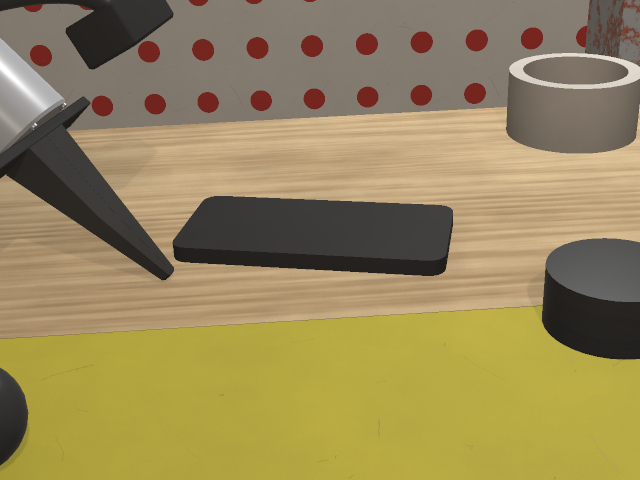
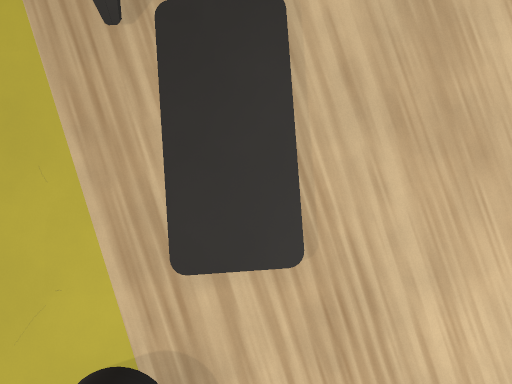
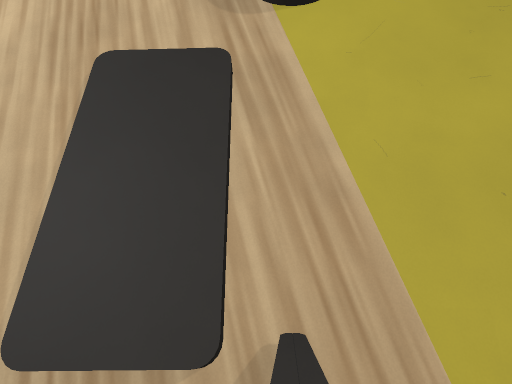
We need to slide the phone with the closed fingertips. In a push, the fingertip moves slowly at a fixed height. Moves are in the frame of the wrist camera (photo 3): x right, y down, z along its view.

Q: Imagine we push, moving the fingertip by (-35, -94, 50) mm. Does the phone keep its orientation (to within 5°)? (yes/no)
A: no
